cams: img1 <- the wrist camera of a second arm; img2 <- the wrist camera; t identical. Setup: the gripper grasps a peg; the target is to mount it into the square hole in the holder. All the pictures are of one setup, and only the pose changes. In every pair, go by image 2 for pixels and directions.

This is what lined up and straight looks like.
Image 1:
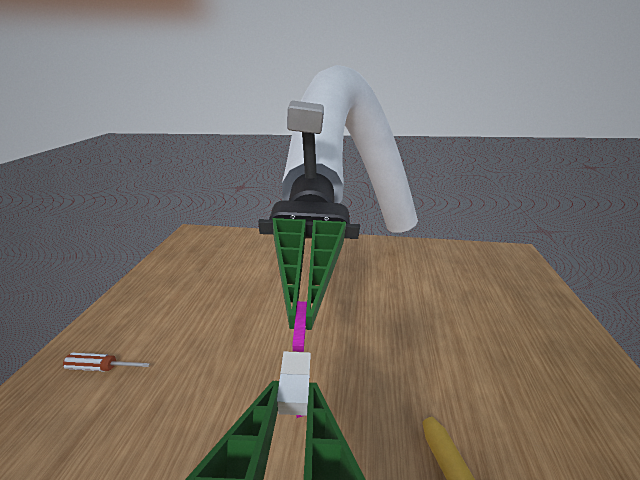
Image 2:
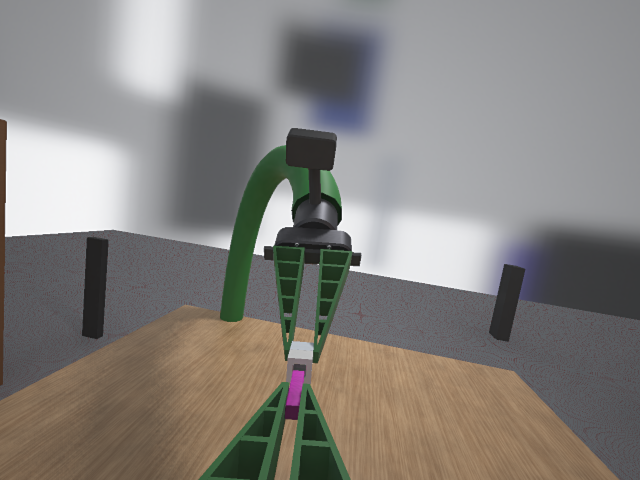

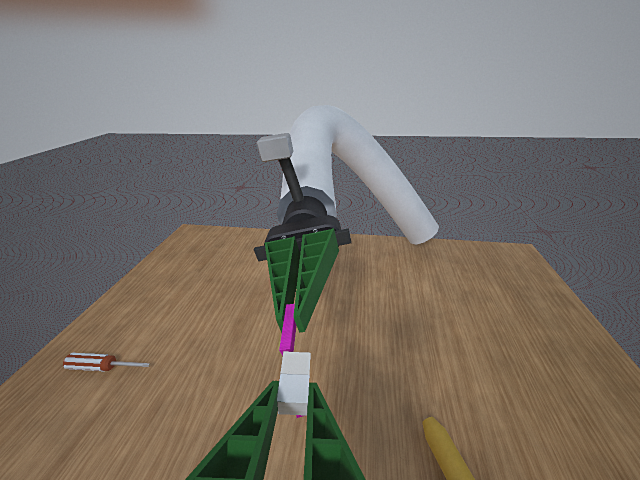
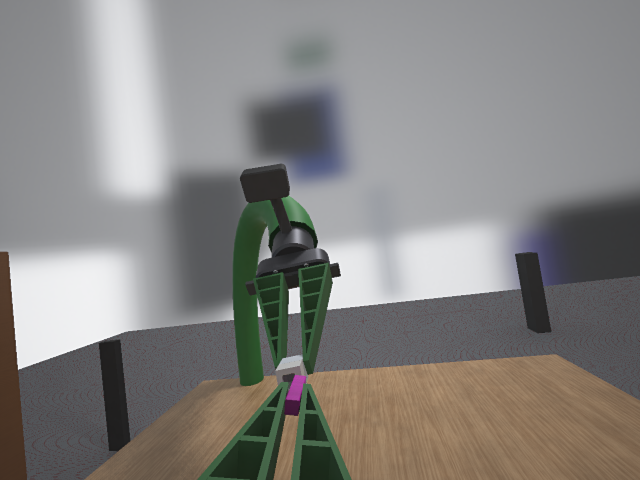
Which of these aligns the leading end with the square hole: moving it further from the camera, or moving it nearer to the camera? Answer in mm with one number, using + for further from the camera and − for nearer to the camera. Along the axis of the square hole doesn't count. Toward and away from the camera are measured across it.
3.8
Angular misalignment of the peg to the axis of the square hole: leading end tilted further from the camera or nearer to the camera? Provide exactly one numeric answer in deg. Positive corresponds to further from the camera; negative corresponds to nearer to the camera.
0
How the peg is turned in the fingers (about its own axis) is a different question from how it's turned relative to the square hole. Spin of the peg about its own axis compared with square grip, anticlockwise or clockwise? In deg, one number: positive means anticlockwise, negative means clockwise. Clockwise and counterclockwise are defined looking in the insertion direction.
0
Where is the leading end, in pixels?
(300, 381)
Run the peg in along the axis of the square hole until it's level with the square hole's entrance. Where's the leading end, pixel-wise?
(300, 379)

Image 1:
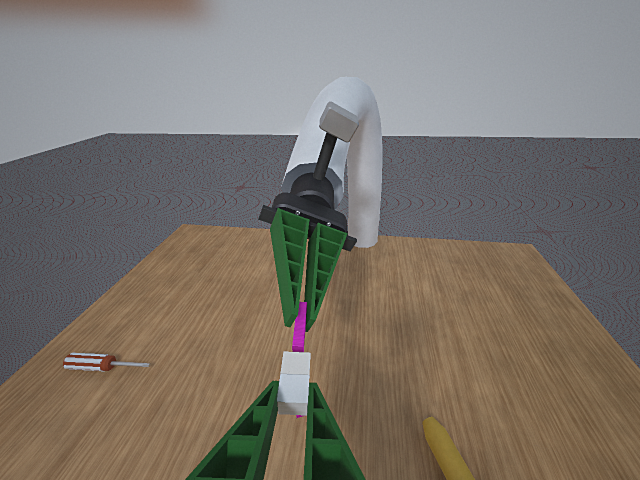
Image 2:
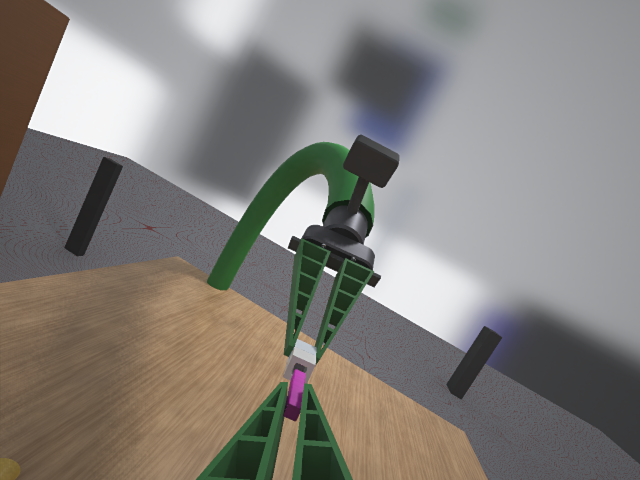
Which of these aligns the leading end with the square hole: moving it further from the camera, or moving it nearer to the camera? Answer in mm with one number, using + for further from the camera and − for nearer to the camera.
0.0
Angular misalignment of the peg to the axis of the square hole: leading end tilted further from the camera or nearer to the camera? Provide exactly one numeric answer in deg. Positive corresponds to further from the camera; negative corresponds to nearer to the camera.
0
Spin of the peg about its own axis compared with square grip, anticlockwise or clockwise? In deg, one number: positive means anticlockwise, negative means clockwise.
-20
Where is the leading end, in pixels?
(298, 376)
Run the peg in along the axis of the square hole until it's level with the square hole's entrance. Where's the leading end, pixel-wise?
(299, 371)
